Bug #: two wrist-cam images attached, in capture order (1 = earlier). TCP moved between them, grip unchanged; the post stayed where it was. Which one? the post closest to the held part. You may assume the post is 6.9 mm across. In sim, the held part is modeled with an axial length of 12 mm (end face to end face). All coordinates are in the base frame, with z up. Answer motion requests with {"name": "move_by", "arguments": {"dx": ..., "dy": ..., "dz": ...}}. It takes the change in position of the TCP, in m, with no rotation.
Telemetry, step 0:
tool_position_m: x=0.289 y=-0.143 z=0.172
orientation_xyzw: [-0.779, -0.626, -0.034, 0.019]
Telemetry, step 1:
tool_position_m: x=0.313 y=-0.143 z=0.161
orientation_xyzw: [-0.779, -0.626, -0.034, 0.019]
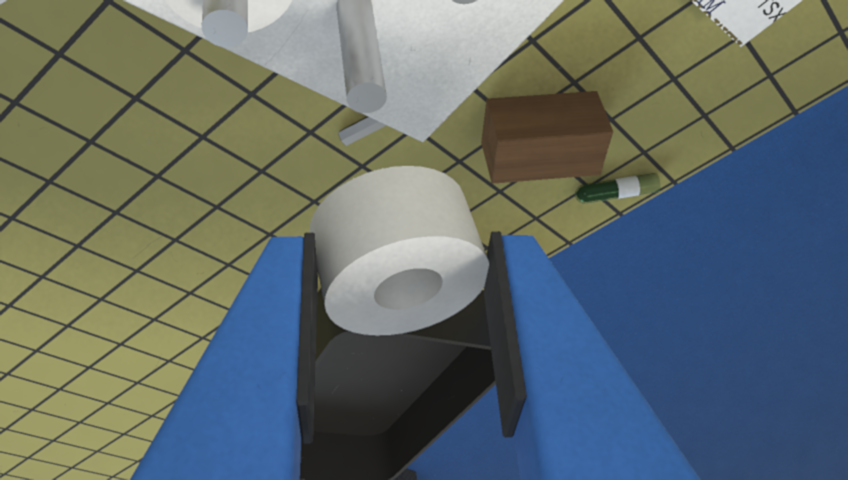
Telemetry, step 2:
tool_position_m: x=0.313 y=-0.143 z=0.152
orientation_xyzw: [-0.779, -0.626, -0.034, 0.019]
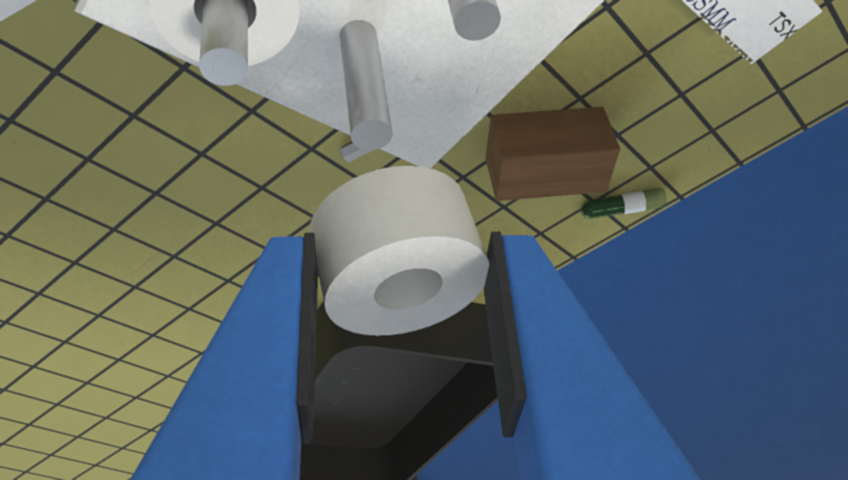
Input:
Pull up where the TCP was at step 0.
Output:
x=0.289 y=-0.143 z=0.172
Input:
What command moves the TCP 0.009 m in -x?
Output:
{"name": "move_by", "arguments": {"dx": -0.009, "dy": 0.000, "dz": 0.000}}
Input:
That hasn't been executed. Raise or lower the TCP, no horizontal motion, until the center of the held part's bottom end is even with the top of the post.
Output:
{"name": "move_by", "arguments": {"dx": 0.000, "dy": 0.000, "dz": -0.021}}
